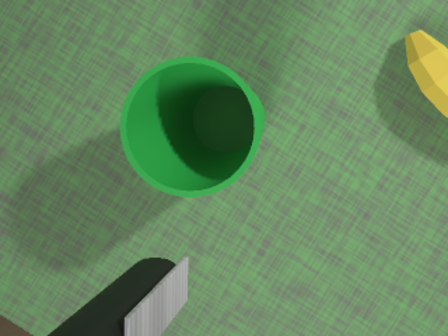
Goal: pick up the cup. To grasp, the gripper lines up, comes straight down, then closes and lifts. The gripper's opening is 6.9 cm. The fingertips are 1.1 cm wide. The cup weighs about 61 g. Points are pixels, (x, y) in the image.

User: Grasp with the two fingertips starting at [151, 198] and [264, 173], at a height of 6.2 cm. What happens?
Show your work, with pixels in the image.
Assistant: Way in: clear.
The fingers overlap it by 2.3 cm from their tips.
They meet a corner or a slope.
That's too steep for friction to hold.
Answer: It slips out as the fingers close.
